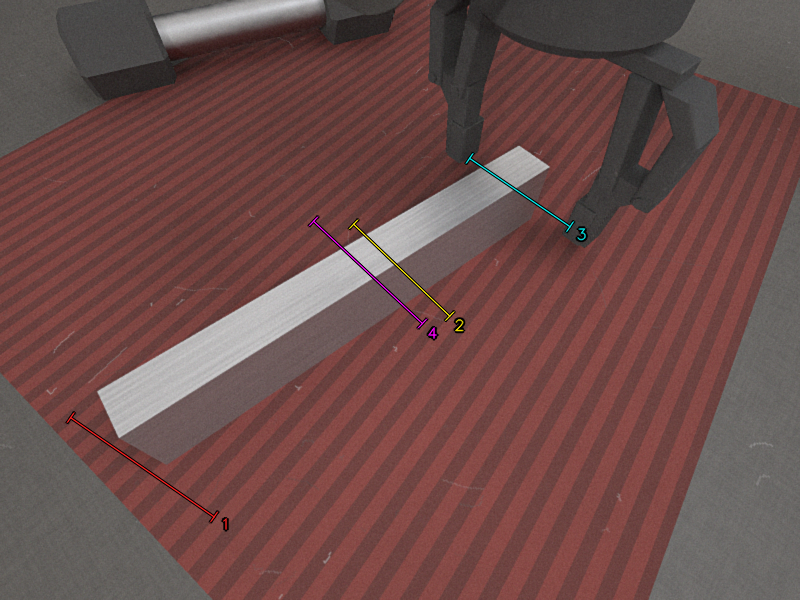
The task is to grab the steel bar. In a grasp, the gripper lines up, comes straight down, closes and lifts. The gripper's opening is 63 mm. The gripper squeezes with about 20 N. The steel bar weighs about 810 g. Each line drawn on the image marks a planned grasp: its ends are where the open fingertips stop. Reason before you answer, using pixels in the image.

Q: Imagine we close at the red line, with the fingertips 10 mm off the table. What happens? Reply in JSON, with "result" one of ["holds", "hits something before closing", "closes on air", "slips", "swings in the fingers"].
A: Open fingertips: [70, 417] and [214, 516]
Way in: clear.
The fingers overlap it by 22 mm from their tips.
They meet a corner or a slope.
That's too steep for friction to hold.
Answer: {"result": "slips"}
